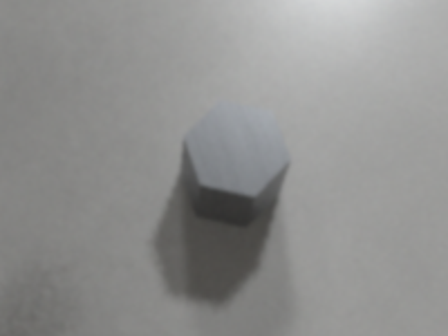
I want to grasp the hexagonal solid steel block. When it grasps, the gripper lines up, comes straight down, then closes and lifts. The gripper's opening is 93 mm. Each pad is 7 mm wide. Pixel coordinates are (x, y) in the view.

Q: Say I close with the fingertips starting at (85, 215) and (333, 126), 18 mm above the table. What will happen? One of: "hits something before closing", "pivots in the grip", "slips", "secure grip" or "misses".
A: secure grip
